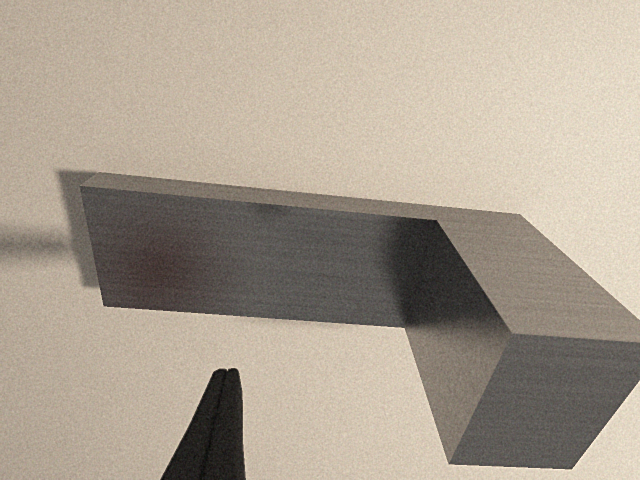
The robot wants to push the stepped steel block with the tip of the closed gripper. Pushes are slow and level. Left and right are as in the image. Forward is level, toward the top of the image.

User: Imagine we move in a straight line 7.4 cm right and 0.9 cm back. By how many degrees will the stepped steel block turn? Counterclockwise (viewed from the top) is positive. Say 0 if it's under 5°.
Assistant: 0

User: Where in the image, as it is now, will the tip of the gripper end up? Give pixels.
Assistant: [537, 397]

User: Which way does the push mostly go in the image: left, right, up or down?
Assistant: right

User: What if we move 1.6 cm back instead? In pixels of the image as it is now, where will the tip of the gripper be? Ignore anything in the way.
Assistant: [236, 421]

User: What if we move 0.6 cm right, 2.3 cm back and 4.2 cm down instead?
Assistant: [275, 327]

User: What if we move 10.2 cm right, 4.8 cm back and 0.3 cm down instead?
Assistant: [586, 471]

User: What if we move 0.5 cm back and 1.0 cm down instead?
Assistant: [238, 360]

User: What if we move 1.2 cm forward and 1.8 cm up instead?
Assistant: [201, 414]

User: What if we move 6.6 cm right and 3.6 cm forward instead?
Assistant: [562, 237]

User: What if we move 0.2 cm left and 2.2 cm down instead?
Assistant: [236, 315]
